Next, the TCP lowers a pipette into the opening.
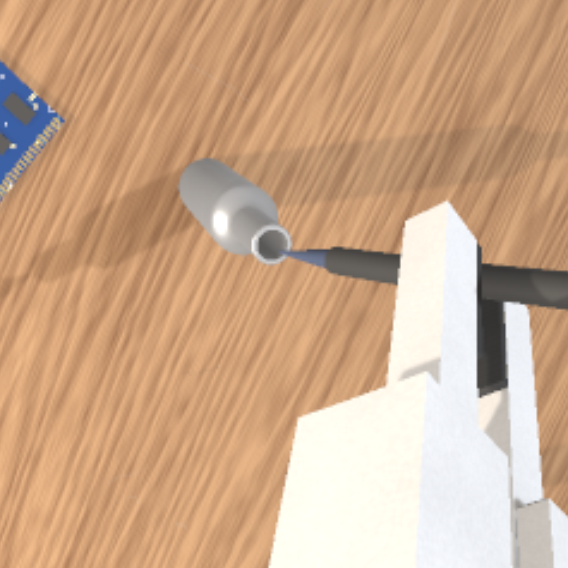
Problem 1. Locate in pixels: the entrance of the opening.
(272, 245)
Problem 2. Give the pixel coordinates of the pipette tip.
(281, 251)
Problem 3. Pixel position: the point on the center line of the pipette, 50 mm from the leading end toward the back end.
(400, 269)
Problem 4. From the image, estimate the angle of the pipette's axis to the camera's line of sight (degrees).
30°
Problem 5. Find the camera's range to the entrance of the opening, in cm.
21.8 cm
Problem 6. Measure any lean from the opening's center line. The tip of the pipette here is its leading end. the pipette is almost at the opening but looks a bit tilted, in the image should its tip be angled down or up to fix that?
its tip should be angled up.
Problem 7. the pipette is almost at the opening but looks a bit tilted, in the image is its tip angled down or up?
its tip is angled down.
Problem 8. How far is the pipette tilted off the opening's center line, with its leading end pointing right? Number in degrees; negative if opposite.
-14
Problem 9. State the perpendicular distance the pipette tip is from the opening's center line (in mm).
0 mm
